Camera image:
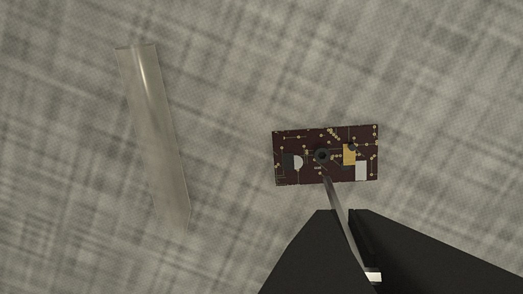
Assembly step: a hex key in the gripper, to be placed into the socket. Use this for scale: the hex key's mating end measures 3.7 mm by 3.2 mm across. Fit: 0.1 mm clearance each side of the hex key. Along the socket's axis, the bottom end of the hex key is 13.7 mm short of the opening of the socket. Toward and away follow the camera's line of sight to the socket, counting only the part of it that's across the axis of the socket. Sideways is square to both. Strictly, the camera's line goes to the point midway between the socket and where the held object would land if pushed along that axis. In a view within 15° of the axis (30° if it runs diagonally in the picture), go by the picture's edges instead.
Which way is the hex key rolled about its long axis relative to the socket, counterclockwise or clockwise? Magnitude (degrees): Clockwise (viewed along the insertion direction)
Can't tell exactly from this view: somewhere between 21° clockwise and 10° counterclockwise. A closer look or another angle would help.

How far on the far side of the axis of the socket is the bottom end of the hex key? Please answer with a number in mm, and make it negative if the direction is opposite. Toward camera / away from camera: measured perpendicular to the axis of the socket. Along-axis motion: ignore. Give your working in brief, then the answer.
Tip at (326, 179), socket at (322, 155)
Gap along the axis ≈ 13.7 mm
Pushed straight in, it lands at (322, 168)
Its miss has a component of 12.2 px to the far side
Scale that way ≈ 1.98 px/mm
Offset = 12.2 / 1.98 = 6.2 mm
Answer: +6.2

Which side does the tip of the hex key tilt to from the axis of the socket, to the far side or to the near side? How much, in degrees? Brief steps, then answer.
Tip at (326, 179)
50 mm back along its center line: (346, 235)
If it were straight, that would be at (352, 241)
The difference has a component of 6.7 px to the near side
At about 3.08 px/mm, that's 6.7 / 3.08 = 2.2 mm
Its tail end leans asin(2.2 / 50) = 3° that way, so its tip points to the far side
Answer: 3° to the far side

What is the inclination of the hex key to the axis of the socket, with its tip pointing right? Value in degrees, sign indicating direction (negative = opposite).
+1
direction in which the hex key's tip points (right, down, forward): [0.08, -0.23, 0.97]
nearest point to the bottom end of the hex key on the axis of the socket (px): (326, 164)
